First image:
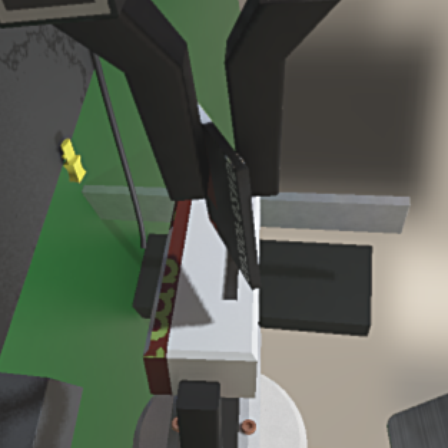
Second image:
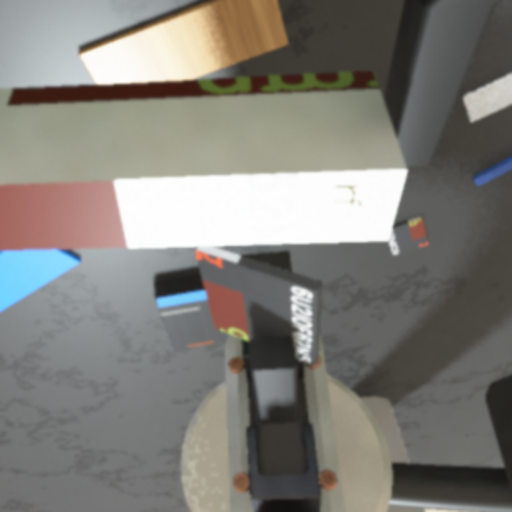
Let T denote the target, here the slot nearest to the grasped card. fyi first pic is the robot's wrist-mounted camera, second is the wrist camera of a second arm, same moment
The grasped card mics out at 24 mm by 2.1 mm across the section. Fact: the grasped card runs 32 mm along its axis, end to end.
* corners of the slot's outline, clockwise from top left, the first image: (227, 227), (241, 227), (237, 300), (221, 299)
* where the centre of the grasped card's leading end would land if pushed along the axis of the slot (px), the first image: (233, 286)

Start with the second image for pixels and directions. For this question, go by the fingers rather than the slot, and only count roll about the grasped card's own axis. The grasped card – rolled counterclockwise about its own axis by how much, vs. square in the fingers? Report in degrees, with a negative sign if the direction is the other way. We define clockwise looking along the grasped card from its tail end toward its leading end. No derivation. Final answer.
26.4

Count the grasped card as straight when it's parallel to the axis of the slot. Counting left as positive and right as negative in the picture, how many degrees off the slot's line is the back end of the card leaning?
-5.0°
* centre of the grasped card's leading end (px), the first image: (233, 251)
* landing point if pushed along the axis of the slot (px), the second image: (257, 221)
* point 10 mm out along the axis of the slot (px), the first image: (231, 231)
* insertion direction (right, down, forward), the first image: [0.00, 0.73, 0.69]
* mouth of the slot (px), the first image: (231, 261)

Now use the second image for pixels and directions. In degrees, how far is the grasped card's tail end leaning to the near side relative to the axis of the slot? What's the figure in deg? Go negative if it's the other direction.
-5.8
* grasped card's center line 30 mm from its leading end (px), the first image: (215, 141)

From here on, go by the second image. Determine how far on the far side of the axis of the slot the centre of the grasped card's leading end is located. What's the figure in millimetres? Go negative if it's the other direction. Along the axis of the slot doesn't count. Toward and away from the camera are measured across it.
-0.7

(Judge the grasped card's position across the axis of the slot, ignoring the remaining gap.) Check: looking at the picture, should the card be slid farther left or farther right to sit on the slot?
Farther left

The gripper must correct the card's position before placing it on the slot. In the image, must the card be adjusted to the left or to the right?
To the left

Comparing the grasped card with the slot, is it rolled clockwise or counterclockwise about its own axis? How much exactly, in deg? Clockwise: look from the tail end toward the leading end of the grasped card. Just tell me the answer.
counterclockwise, 26.4 deg
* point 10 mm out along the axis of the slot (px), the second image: (208, 257)
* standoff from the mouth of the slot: 11.5 mm
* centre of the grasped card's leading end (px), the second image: (256, 265)
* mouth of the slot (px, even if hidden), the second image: (205, 219)
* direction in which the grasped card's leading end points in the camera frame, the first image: [0.10, 0.66, 0.74]
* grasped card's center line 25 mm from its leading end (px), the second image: (263, 328)
